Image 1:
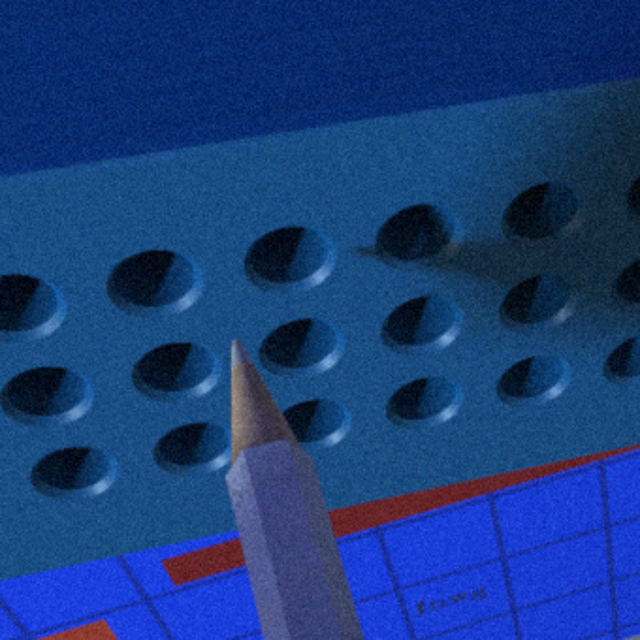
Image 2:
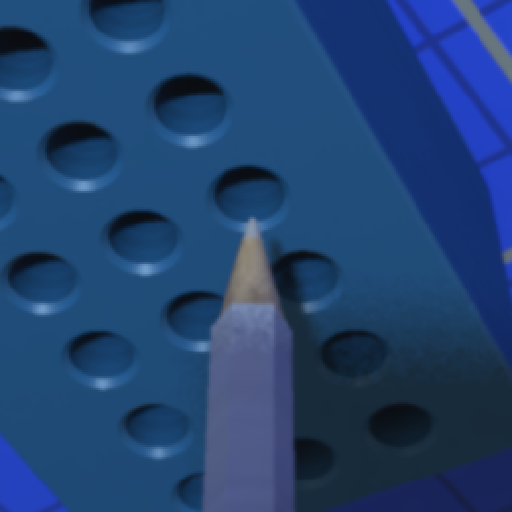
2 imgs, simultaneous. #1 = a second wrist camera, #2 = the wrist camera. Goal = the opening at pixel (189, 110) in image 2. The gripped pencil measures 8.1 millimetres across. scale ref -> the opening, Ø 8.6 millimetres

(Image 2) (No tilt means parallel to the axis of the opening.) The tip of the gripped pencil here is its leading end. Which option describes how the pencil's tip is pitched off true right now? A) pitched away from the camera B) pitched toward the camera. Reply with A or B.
B

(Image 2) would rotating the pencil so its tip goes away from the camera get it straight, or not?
yes

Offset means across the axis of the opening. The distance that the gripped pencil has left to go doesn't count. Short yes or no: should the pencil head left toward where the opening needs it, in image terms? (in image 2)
Yes

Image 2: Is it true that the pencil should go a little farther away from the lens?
No
